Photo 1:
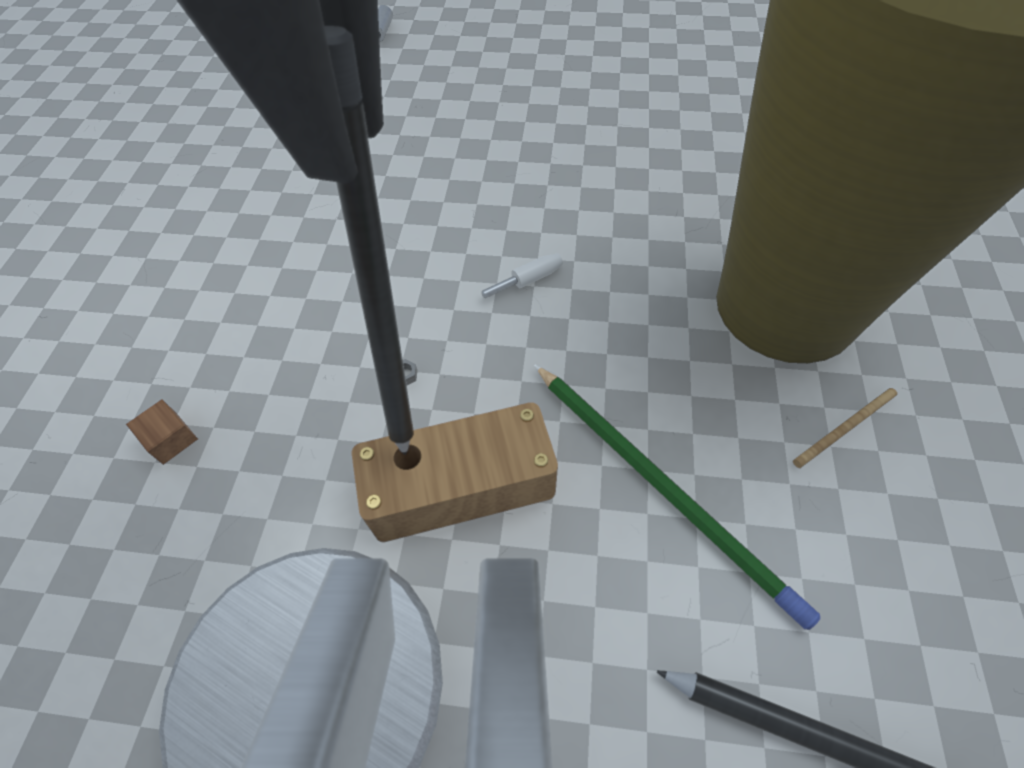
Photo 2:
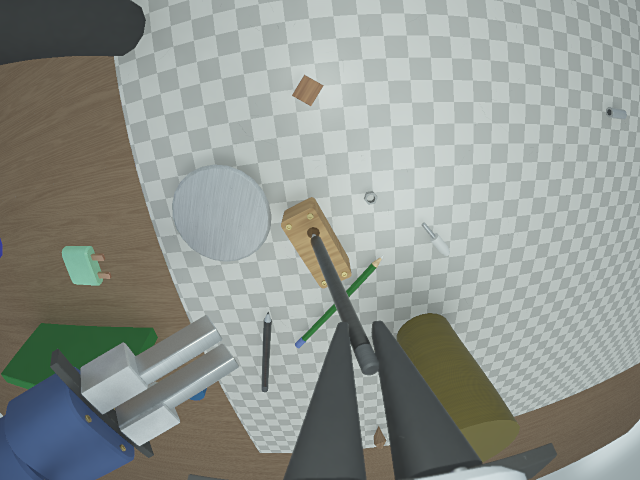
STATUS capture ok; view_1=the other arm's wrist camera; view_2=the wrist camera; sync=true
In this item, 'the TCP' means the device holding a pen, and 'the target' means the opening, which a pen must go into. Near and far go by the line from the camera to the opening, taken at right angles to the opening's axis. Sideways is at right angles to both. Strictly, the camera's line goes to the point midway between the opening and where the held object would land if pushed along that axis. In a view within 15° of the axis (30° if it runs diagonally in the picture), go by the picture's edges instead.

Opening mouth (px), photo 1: (407, 457)
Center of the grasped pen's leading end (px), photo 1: (404, 454)
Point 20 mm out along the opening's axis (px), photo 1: (396, 430)
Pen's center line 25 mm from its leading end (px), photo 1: (396, 407)
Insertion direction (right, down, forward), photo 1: [0.03, 0.53, 0.85]
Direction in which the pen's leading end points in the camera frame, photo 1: [-0.02, 0.68, 0.73]
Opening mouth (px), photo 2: (313, 232)
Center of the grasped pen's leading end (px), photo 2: (313, 234)
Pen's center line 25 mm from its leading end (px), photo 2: (319, 249)
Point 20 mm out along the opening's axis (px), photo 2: (313, 245)
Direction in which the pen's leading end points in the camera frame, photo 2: [-0.21, -0.44, 0.87]
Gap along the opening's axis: 2.7 mm
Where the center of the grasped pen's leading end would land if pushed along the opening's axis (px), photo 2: (313, 232)
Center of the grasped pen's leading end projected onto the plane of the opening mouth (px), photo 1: (406, 457)

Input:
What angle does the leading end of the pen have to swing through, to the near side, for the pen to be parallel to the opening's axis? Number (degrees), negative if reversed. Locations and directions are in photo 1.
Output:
-9

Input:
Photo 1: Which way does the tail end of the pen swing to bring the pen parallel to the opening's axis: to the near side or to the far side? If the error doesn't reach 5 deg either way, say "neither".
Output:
Near side

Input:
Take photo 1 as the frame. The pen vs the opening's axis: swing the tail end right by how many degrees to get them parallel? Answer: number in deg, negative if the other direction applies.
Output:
-7

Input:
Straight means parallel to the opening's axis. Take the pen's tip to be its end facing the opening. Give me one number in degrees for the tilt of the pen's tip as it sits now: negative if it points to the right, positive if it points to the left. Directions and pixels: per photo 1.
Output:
+7°
